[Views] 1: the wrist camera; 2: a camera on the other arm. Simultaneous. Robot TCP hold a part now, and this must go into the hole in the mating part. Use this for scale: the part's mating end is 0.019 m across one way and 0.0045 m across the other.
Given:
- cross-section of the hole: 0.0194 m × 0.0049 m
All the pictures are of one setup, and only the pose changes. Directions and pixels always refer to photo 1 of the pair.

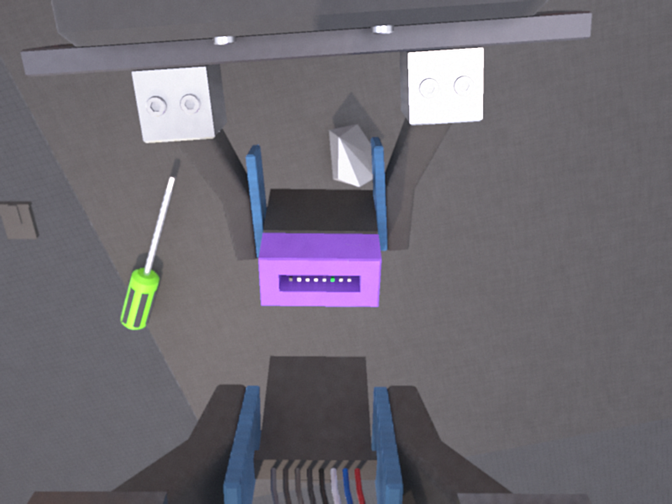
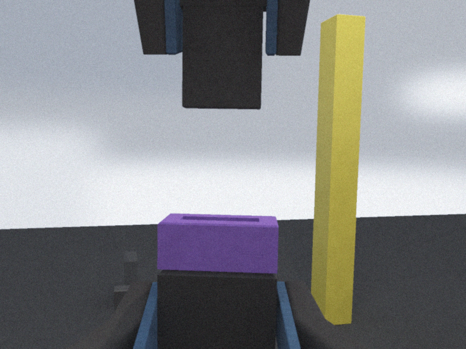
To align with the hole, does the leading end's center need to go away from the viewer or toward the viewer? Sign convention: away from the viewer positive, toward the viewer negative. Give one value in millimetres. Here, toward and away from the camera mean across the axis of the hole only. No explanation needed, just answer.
0
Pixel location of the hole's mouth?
(319,283)
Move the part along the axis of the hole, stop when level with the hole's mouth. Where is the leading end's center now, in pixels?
(319,283)
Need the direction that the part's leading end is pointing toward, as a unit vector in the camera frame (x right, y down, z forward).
[-0.01, -0.55, 0.84]

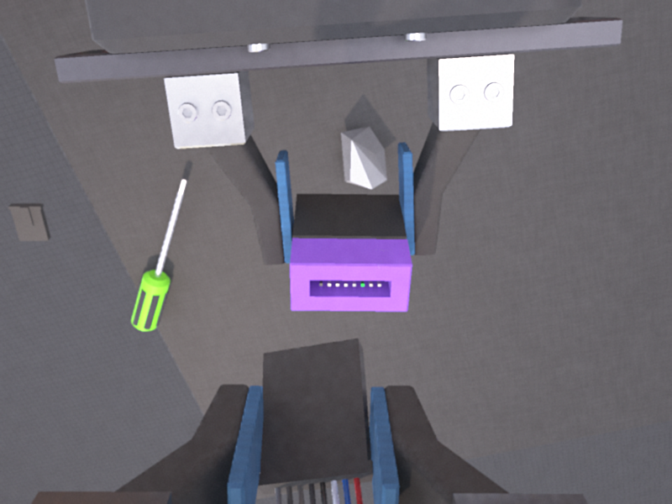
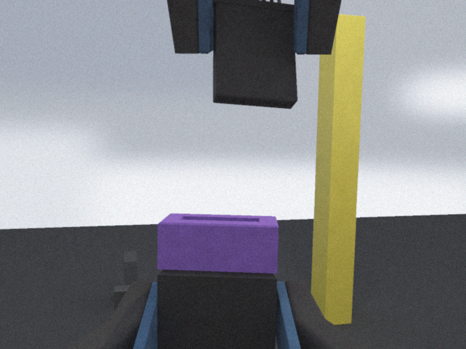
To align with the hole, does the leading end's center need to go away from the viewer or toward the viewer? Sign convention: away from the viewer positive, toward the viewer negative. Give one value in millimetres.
6
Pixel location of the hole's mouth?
(350,288)
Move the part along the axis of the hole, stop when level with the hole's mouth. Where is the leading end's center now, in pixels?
(316,267)
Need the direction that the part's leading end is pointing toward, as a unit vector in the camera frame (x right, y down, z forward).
[-0.04, -0.80, 0.60]

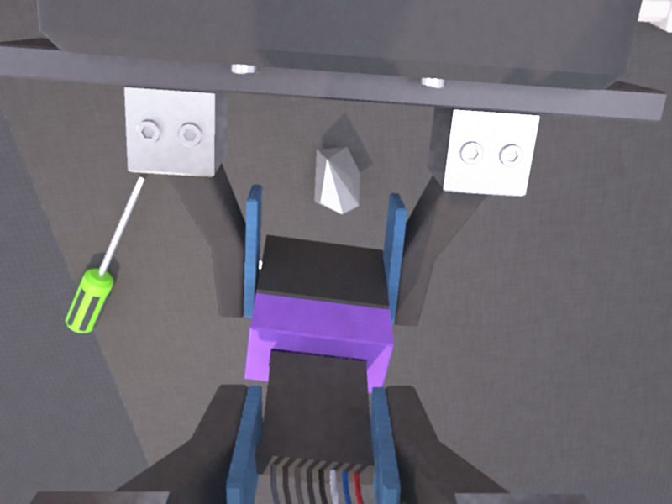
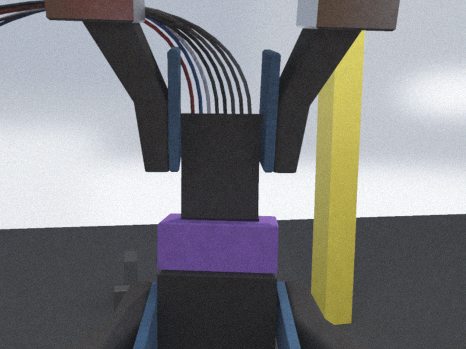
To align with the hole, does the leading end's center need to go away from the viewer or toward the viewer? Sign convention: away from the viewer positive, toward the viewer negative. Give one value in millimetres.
0
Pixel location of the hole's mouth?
(317,362)
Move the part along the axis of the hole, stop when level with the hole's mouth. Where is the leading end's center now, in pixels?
(317,362)
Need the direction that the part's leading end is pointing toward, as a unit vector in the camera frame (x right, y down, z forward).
[-0.01, -0.55, 0.84]

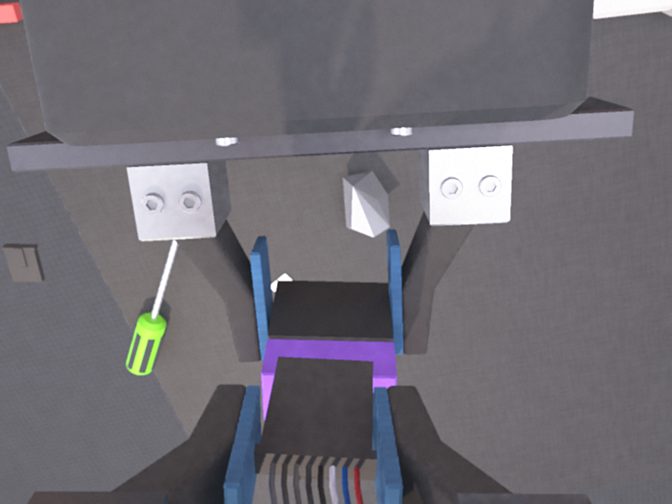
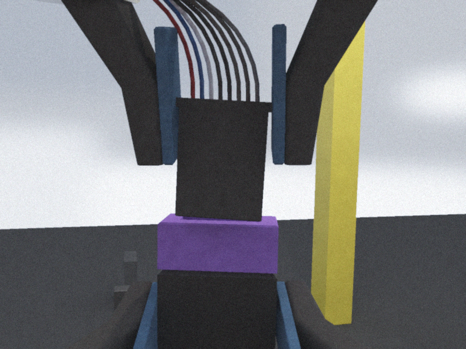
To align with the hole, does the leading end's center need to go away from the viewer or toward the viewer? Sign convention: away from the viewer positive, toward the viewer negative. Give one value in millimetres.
12
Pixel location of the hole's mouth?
(328,399)
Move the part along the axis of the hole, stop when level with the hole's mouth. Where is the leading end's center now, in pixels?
(325,358)
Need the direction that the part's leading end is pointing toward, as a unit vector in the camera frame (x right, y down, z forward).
[0.06, -0.49, 0.87]

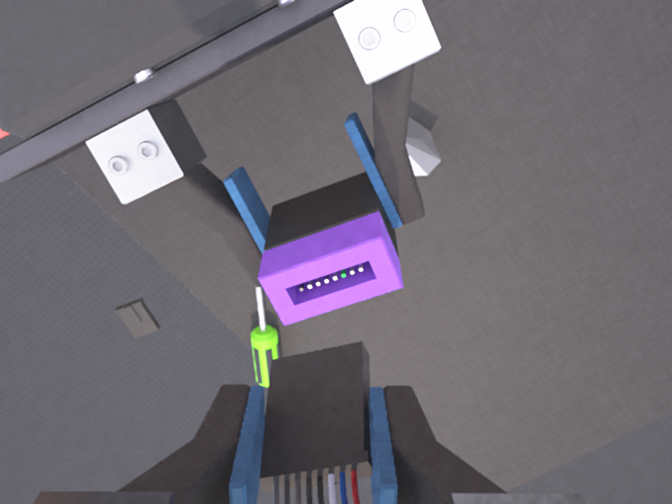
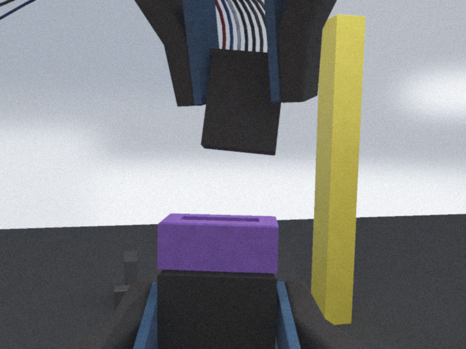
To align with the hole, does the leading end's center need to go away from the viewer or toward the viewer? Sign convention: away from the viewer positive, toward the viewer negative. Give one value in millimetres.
-6
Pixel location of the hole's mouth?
(330,283)
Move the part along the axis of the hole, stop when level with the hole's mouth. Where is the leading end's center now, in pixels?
(322,306)
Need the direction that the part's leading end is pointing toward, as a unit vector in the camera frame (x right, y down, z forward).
[0.02, -0.68, 0.73]

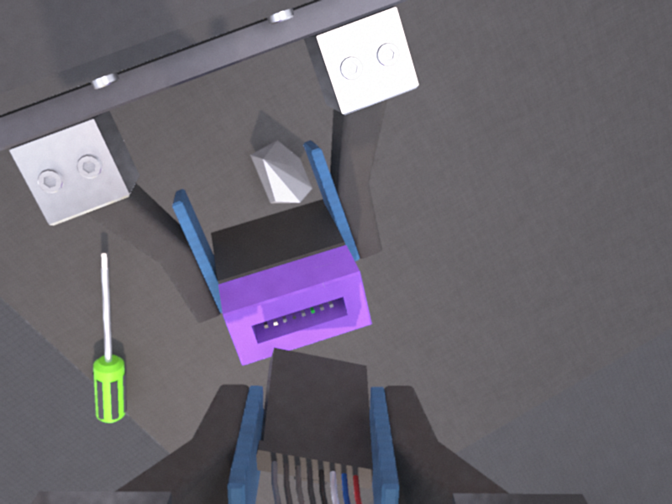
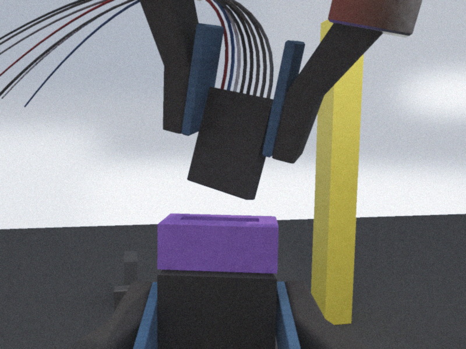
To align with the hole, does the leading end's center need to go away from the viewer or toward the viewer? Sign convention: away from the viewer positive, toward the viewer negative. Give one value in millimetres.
-7
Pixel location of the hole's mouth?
(300,320)
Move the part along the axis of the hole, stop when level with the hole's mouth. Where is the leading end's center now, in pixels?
(311,344)
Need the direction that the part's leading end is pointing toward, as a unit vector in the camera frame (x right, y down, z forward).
[-0.01, -0.55, 0.84]
